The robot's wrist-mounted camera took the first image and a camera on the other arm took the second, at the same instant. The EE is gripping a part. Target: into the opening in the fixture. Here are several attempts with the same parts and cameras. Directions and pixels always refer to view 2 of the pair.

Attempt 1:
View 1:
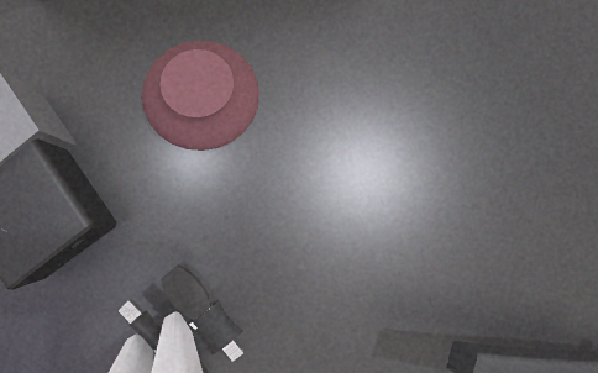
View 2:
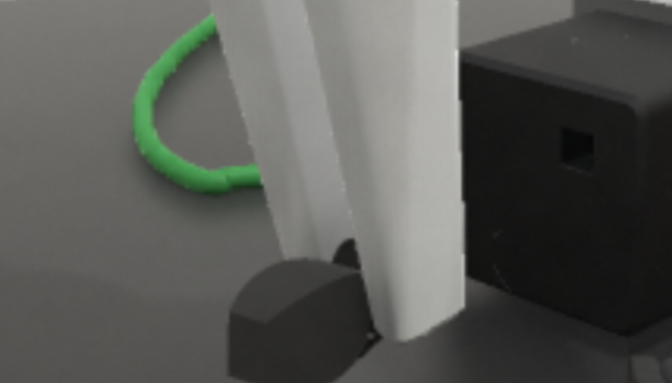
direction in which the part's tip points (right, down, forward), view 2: [0.58, -0.18, 0.79]

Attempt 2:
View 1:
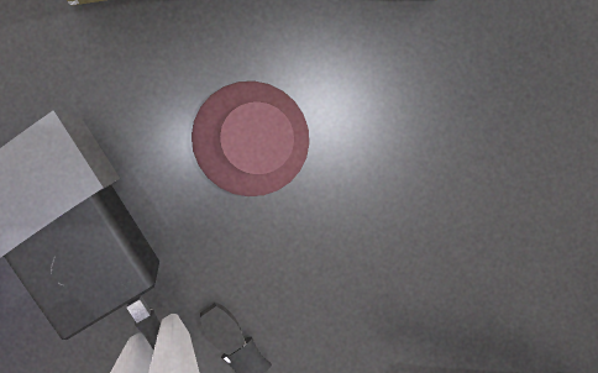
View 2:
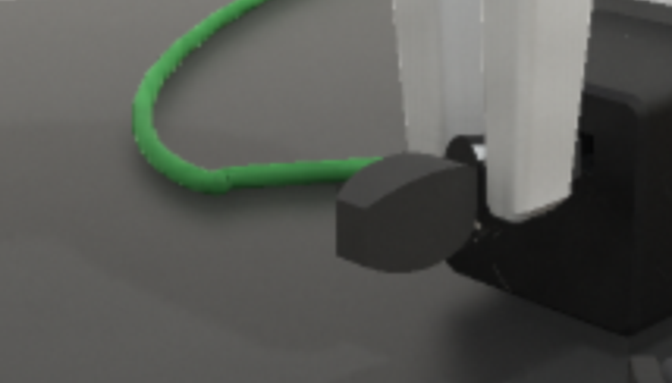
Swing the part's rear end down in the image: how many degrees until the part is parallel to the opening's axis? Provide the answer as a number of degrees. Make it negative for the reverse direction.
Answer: 0
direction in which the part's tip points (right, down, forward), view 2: [0.72, -0.21, 0.66]

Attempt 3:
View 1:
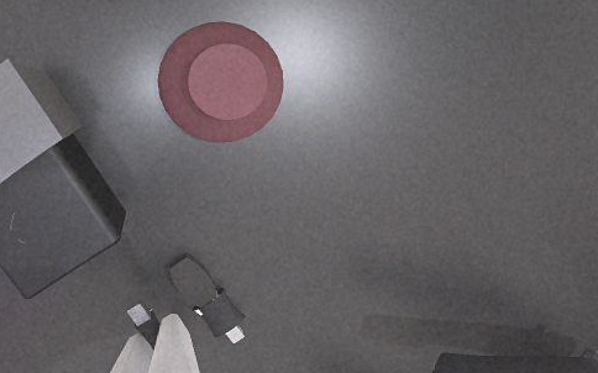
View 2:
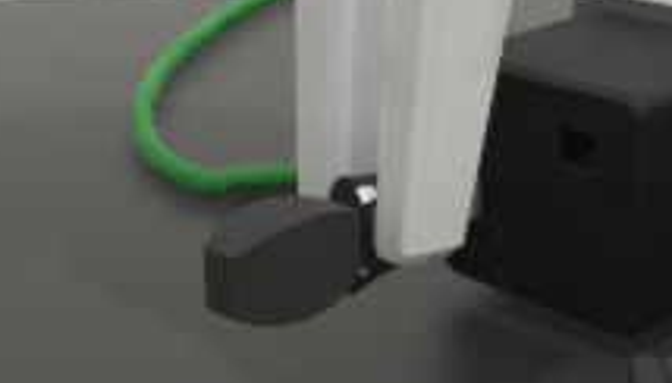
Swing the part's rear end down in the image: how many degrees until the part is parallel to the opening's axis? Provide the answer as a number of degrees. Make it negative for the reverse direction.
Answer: 0
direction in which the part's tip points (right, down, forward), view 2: [0.72, -0.22, 0.66]
